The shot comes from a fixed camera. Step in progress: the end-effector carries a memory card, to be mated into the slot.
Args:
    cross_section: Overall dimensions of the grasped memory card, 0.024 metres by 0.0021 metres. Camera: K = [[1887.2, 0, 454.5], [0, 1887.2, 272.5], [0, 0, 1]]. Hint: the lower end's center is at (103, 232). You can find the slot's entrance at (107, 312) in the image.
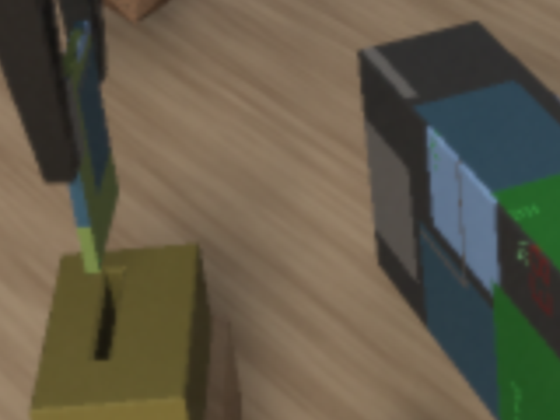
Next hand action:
Turn the memory card 3 degrees counterclockwise, as seen from its rear end. Shift the memory card 1.7 mm left and 10.5 mm toward the camera. Then guide it straight in.
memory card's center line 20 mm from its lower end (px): (82, 124)
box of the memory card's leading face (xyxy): [86, 192, 119, 274]
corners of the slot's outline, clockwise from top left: (107, 270), (122, 269), (108, 357), (92, 358)
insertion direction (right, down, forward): [0.06, 0.83, 0.56]
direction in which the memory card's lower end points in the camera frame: [0.06, 0.82, 0.57]
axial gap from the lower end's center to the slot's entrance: 8.3 mm
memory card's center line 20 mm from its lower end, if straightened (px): (82, 124)
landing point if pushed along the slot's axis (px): (111, 275)
